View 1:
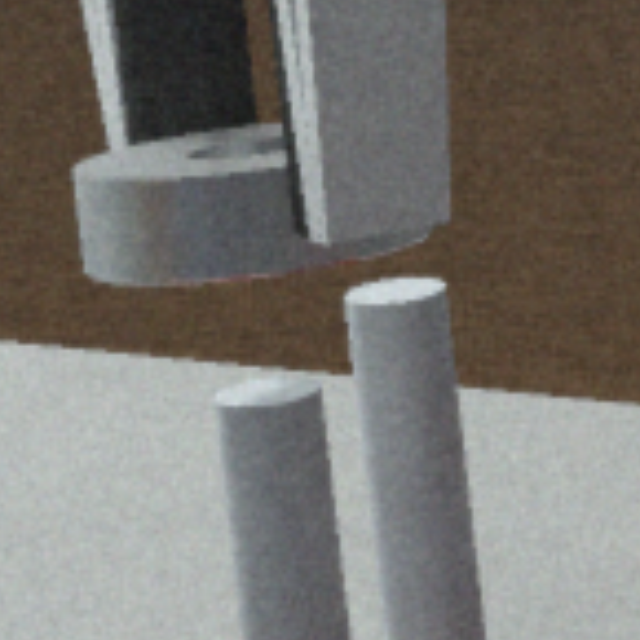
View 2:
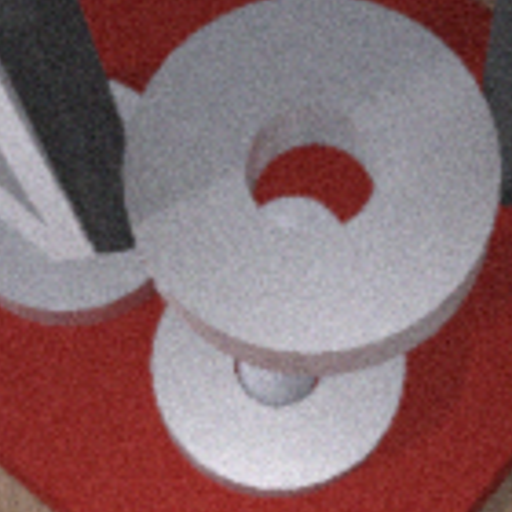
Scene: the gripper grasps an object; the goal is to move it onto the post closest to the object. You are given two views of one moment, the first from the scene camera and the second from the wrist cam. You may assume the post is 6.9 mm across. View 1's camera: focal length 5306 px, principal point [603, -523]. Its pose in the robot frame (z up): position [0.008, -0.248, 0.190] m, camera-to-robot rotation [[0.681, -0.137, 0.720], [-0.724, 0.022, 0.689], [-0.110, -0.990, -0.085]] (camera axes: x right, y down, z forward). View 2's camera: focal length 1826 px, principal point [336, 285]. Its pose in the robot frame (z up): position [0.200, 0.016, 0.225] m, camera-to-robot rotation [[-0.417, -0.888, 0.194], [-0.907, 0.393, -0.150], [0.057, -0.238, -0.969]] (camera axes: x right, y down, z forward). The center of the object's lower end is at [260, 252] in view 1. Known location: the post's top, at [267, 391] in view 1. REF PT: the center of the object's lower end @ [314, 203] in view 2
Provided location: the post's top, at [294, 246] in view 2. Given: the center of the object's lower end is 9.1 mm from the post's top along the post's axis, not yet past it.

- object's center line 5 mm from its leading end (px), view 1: [251, 173]
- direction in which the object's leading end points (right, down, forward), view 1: [0.11, 0.99, 0.01]
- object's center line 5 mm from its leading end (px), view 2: [312, 177]
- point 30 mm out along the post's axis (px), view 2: [314, 93]
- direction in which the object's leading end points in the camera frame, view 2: [0.01, 0.26, 0.96]
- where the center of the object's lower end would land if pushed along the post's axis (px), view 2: [308, 241]
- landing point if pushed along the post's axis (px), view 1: [276, 393]
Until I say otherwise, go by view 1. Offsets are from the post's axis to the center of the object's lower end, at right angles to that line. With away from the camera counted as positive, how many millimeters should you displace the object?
0.8 mm
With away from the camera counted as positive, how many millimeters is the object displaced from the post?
-0.8 mm
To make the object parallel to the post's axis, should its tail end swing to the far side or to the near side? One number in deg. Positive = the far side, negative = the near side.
-4
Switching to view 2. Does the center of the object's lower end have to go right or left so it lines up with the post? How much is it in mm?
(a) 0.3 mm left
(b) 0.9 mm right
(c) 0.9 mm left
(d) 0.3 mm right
c
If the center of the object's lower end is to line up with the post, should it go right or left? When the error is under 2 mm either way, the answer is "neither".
neither
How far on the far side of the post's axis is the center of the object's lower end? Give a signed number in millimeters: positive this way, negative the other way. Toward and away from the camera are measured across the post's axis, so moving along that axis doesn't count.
0.5
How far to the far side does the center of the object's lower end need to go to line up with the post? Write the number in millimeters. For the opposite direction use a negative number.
-0.5
